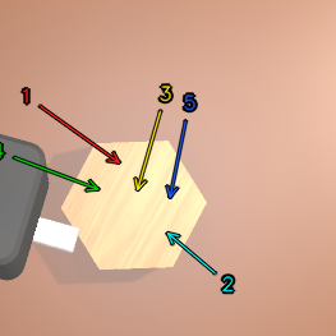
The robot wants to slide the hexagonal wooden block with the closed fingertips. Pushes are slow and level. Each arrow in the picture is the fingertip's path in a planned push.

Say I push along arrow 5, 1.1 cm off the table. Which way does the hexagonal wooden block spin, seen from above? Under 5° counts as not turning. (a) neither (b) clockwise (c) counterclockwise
b

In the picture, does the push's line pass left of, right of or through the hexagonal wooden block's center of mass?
Right of it

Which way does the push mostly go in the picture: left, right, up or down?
down
